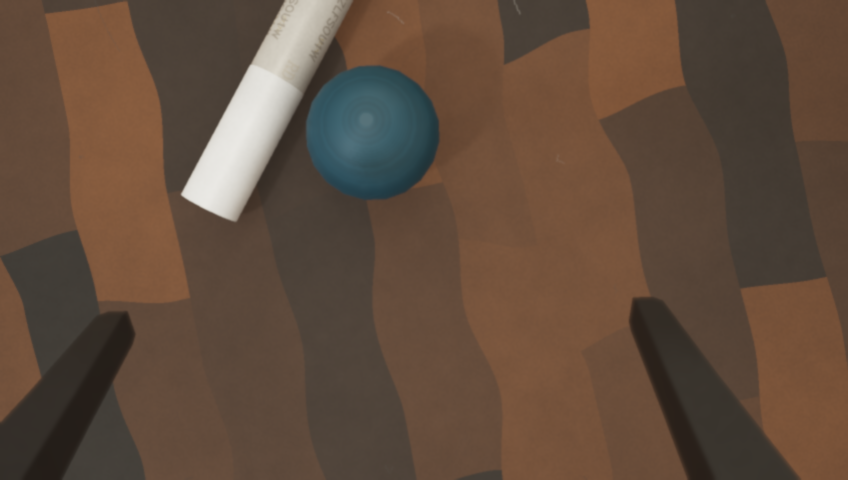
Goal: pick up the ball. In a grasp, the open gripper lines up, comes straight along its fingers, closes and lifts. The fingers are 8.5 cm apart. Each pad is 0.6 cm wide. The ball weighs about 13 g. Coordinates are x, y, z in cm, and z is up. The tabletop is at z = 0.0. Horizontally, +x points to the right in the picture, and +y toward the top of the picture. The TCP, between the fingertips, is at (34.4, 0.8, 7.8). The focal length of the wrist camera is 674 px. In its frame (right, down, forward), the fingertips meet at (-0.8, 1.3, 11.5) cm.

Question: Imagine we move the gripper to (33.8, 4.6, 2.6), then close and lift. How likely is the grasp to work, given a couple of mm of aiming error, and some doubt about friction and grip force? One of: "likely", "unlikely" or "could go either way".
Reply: could go either way
